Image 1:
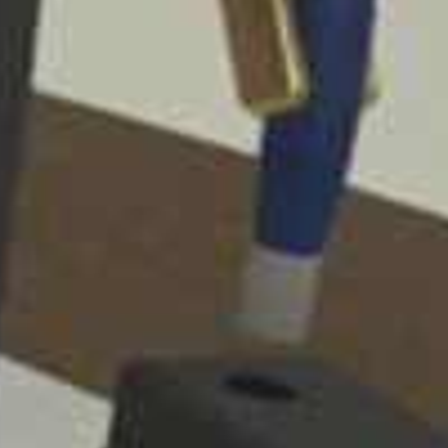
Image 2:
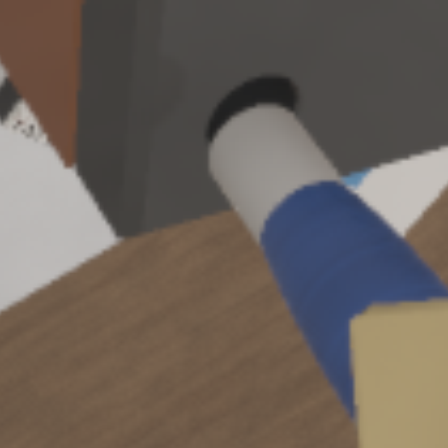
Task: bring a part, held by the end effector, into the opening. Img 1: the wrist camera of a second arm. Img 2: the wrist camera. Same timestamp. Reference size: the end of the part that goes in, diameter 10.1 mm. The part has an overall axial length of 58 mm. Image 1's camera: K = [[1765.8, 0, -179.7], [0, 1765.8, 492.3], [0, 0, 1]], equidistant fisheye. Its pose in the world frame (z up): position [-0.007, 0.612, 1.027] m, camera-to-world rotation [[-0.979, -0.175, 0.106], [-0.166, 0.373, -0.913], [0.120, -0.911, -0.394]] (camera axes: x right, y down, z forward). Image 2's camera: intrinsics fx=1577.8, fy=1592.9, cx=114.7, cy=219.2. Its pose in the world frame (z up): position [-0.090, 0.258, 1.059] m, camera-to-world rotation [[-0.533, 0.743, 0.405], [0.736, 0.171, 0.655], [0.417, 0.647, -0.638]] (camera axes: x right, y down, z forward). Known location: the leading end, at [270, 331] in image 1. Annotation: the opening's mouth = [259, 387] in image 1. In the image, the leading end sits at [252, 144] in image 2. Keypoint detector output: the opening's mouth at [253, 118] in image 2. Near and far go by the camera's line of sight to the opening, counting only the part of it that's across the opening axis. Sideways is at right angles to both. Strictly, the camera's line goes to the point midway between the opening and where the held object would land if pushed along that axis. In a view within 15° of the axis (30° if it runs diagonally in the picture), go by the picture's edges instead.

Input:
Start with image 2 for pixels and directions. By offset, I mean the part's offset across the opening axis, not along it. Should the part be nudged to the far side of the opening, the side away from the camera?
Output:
Yes

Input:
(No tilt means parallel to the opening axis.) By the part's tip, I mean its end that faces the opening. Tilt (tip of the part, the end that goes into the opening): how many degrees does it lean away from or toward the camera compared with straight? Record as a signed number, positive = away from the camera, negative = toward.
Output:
3°

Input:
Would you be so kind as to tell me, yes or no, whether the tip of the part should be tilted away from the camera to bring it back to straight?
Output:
No

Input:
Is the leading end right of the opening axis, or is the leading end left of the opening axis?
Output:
left

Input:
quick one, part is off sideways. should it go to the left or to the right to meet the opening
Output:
to the right
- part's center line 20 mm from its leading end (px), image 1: [297, 195]
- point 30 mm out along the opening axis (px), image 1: [302, 181]
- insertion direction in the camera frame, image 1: [-0.12, 0.91, 0.39]
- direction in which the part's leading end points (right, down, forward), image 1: [-0.13, 0.93, 0.34]
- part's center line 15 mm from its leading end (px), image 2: [321, 241]
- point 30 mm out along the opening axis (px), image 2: [406, 315]
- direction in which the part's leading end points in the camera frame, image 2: [-0.38, -0.64, 0.67]
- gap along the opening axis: 6.7 mm
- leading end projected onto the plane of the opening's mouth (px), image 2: [221, 103]
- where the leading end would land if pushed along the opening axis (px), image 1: [260, 375]

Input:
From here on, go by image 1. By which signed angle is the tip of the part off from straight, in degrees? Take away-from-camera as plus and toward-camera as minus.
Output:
-3°
